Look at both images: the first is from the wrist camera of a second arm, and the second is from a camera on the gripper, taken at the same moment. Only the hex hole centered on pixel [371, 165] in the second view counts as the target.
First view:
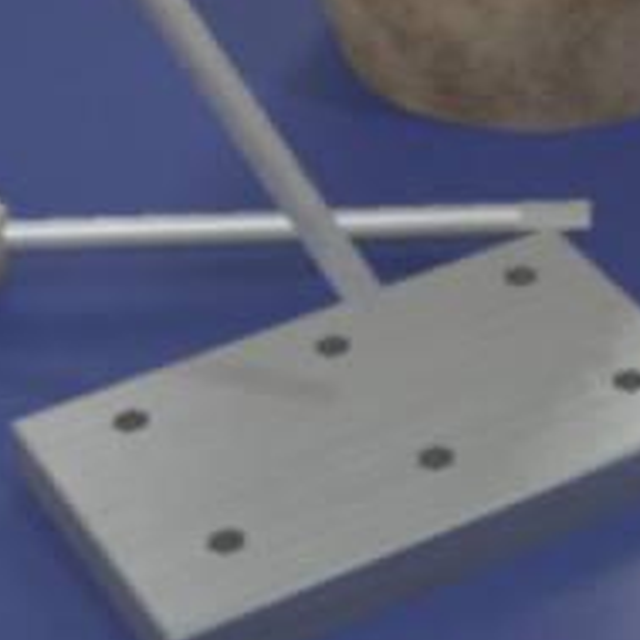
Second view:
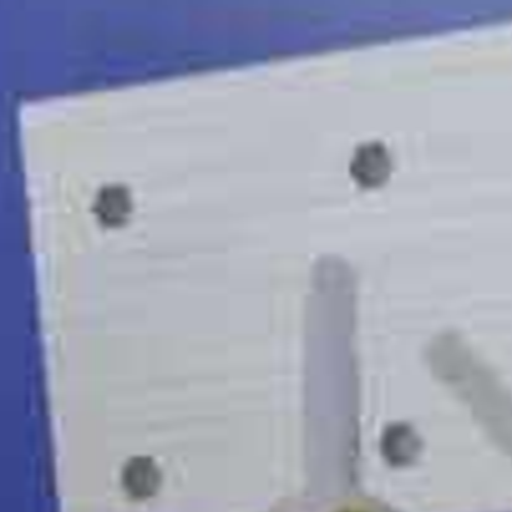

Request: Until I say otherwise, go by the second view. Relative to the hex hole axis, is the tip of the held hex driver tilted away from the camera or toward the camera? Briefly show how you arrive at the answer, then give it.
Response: Tip at (331, 275)
50 mm back along its center line: (331, 436)
If it were straight, that would be at (93, 222)
The difference has a component of 249.5 px toward the camera
At about 11.43 px/mm, that's 249.5 / 11.43 = 21.8 mm
Its tail end leans asin(21.8 / 50) = 26° that way, so its tip points away from the camera
Answer: Away
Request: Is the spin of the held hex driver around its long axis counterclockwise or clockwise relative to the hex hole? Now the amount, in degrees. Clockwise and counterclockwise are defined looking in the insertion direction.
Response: 2 deg clockwise
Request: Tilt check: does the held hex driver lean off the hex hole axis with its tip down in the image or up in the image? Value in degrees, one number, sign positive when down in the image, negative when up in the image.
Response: -13
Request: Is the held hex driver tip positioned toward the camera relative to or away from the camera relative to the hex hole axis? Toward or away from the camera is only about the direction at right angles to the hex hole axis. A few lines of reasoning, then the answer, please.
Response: The second view: tip at (331, 275), hex hole at (371, 165)
The first view: tip at (372, 307), hex hole at (435, 458)
Let g be the gap along the axis, d the offset away from the second view's camera, and s the offset downward in the second view
s ≈ 11.3 mm
In the second view it looks 0.6 mm out along the axis: 0.39 g + 0.92 d - 0.04 s = 0.6
In the first view it looks 18.8 mm out along the axis: 0.79 g + 0.03 d + 0.62 s = 18.8
Solving: g = 15.1 mm, d = -5.3 mm
Answer: Toward
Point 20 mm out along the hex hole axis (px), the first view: (420, 324)
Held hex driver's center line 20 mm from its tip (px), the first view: (278, 171)
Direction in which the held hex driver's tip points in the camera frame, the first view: [0.47, 0.70, 0.53]
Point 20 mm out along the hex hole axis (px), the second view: (293, 140)
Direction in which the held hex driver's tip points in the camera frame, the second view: [-0.08, -0.37, 0.93]
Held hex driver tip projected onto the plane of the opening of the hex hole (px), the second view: (389, 289)
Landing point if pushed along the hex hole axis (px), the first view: (384, 408)
